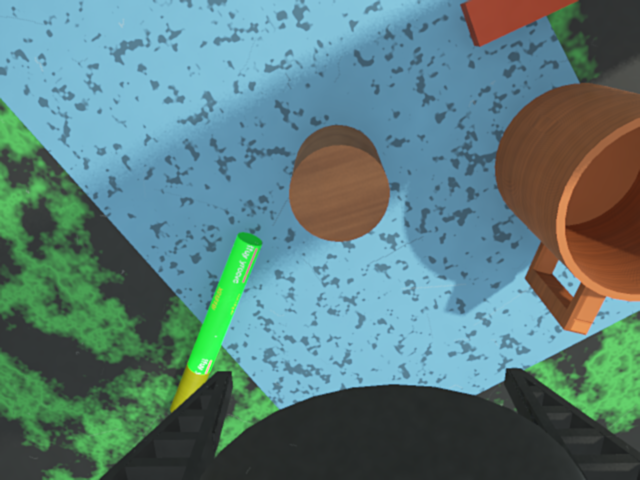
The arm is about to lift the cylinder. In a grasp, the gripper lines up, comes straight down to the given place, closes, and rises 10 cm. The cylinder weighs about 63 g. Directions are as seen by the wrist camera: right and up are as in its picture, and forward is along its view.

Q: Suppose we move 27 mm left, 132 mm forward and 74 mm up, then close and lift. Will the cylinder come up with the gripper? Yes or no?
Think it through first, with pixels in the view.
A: Open fingertips: (222, 177) and (369, 174)
Their height above the table: 27 mm
Way in: a finger hits the cylinder at (374, 183).
Answer: No
